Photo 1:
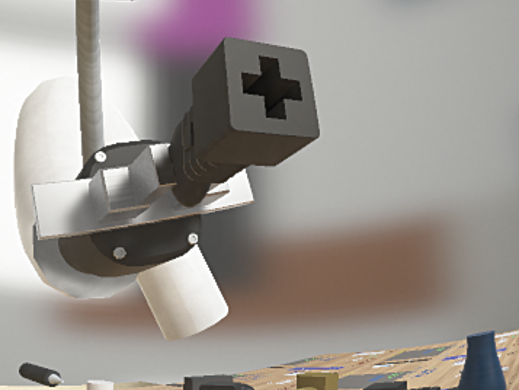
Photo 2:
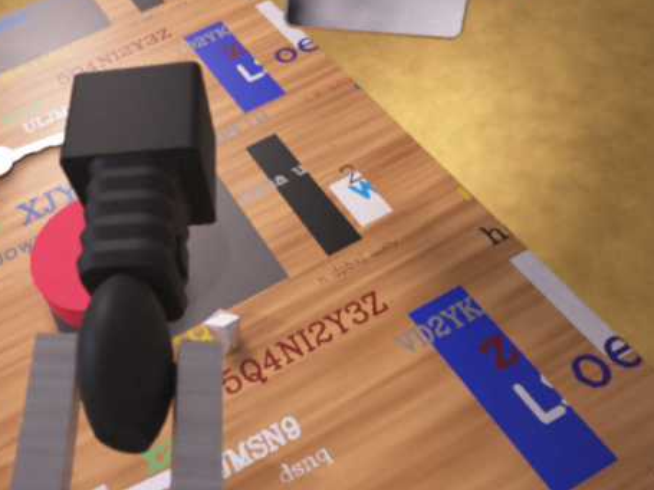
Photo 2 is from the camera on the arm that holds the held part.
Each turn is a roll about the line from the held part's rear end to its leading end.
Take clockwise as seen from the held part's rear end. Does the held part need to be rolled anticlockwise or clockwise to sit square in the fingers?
Clockwise

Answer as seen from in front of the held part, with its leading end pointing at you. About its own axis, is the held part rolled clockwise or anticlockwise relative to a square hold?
Clockwise

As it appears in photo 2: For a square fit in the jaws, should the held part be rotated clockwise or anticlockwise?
Clockwise

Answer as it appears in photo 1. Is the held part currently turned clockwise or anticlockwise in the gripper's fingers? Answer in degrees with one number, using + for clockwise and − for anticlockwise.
14
